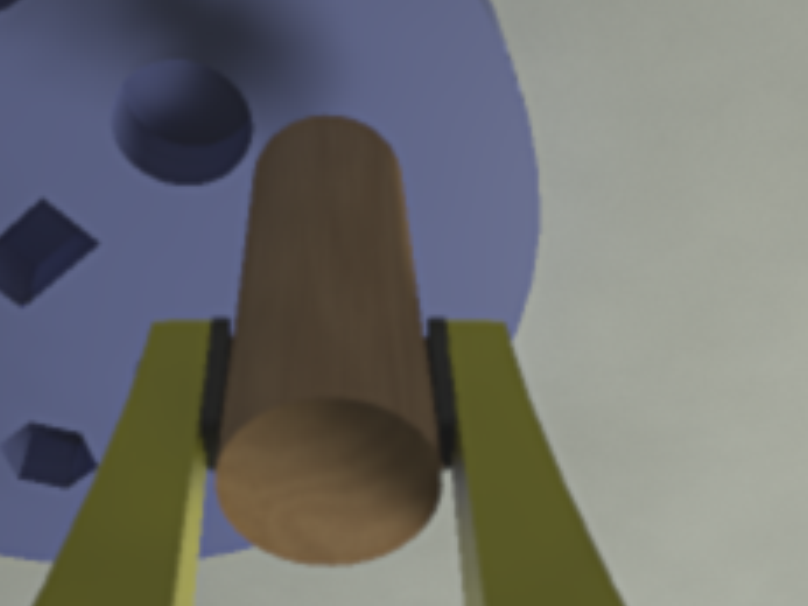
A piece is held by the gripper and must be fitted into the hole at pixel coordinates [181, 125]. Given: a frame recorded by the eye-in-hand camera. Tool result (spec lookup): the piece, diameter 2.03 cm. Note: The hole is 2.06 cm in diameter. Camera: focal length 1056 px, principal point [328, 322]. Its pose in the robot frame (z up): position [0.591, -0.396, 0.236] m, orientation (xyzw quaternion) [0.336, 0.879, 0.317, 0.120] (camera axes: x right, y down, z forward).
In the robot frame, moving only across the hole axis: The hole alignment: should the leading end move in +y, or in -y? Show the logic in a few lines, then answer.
Move right ≈ -21.1 mm, along [-0.65, 0.76, 0.00]
Move away from the camera ≈ 1.7 mm, along [0.76, 0.65, 0.00]
y: -21.1 × 0.76 + 1.7 × 0.65 = -14.9 mm
So: -y
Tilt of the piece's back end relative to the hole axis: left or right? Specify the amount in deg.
1° left
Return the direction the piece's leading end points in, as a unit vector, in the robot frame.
[0.06, 0.07, -1.00]
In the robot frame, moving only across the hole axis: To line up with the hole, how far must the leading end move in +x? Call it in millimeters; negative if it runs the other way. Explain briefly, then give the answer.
Move right ≈ -21.1 mm, along [-0.65, 0.76, 0.00]
Move away from the camera ≈ 1.7 mm, along [0.76, 0.65, 0.00]
x: -21.1 × -0.65 + 1.7 × 0.76 = 15.0 mm
So: 15.0
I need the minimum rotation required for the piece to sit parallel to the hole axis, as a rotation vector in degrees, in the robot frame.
[-4, 4, 0]
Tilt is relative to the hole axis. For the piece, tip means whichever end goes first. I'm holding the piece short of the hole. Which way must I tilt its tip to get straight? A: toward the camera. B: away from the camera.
A
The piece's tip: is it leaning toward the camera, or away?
away
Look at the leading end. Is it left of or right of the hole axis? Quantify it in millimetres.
21.1 mm right
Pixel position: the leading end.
[327, 184]
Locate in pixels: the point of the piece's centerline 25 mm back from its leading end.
[328, 283]
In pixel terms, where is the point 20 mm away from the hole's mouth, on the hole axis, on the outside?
[165, 201]
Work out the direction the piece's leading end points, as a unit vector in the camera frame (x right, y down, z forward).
[0.00, -0.56, 0.83]
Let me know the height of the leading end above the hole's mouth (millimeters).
14.1
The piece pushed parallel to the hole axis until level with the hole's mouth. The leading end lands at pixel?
[327, 132]
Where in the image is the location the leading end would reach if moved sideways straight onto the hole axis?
[170, 177]
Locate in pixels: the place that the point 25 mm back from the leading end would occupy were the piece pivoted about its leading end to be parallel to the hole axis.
[327, 299]
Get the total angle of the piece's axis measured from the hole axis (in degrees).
5
